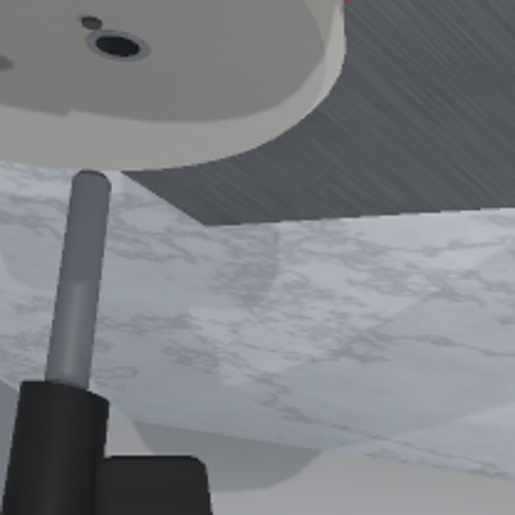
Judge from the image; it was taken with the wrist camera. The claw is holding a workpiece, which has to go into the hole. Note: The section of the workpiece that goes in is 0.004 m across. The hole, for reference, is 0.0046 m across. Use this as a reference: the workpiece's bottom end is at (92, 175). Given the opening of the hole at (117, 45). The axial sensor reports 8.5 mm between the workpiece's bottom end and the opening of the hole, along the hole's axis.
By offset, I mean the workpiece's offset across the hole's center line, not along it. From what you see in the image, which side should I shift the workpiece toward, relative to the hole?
The right

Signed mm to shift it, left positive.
-0.8 mm

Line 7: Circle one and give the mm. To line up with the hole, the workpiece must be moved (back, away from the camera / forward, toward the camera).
Forward, toward the camera, 11.5 mm

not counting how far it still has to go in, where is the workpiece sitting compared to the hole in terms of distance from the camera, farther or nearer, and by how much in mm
farther, 11.5 mm

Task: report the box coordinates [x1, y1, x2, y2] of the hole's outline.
[95, 35, 140, 56]

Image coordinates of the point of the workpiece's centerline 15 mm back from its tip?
(70, 352)

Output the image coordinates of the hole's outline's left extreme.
(95, 41)

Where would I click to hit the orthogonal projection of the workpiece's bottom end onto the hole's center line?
(106, 134)

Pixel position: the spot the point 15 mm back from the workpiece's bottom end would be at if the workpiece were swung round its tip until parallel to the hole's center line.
(70, 352)

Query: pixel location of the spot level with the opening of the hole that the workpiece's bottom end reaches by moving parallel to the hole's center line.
(103, 91)
